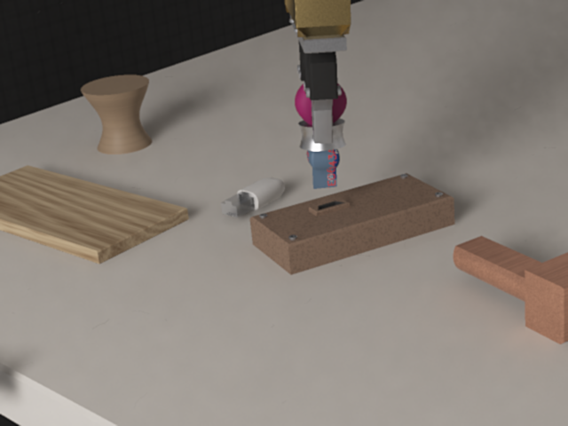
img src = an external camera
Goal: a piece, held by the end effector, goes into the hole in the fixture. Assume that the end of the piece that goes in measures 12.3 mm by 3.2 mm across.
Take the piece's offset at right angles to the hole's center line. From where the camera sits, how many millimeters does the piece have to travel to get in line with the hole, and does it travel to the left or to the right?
1.5 mm, to the right
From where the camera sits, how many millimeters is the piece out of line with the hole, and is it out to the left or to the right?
1.5 mm, to the left
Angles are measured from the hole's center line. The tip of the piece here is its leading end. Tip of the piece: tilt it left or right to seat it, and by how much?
Right by 2°
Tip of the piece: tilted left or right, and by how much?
Left by 2°
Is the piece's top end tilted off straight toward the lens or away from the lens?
Away from the lens, 5 degrees.
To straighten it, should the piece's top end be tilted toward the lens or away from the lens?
Toward the lens, 5 degrees.
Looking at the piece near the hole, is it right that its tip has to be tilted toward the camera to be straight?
No
